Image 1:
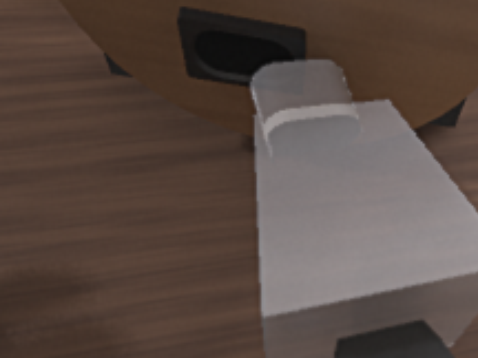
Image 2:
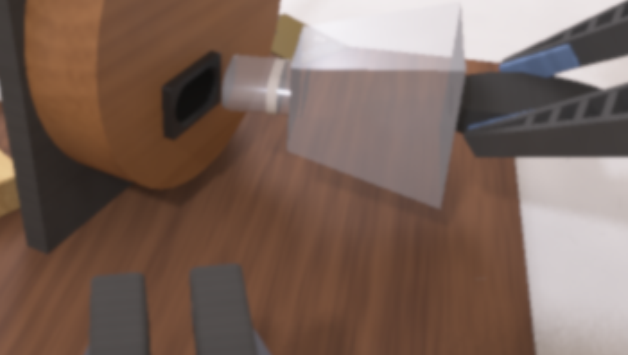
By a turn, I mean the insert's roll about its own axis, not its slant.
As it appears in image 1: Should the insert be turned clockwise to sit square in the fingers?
no
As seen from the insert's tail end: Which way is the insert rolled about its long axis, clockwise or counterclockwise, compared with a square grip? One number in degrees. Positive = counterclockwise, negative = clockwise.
-11.6
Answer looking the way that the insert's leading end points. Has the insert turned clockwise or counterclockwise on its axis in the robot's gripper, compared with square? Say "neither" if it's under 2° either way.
clockwise
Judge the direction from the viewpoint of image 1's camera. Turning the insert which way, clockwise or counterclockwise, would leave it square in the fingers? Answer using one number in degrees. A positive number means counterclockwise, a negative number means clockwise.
11.6
